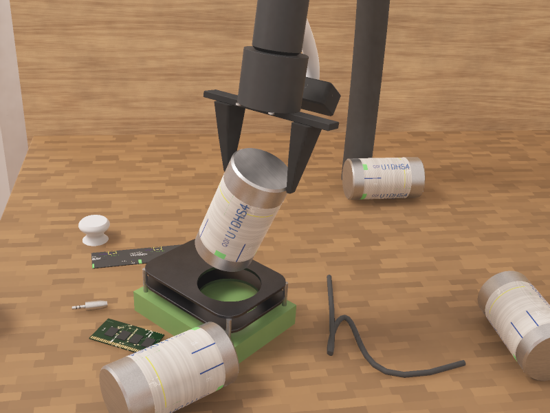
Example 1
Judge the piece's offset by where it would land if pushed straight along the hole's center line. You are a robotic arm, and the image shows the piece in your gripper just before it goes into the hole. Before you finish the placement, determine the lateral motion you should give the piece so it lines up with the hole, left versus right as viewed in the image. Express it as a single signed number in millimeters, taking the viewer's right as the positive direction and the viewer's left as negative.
+6.9 mm
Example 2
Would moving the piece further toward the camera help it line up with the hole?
Yes
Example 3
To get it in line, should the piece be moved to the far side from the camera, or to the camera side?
To the camera side, 3.0 mm.
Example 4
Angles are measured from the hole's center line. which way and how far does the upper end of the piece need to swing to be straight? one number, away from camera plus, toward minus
+12°
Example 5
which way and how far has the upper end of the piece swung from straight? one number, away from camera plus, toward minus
-12°
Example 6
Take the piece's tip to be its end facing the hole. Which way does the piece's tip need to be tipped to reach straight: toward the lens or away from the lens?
Toward the lens, by 12°.
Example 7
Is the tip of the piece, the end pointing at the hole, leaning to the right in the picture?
No
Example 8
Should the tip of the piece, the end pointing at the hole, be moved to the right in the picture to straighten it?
Yes
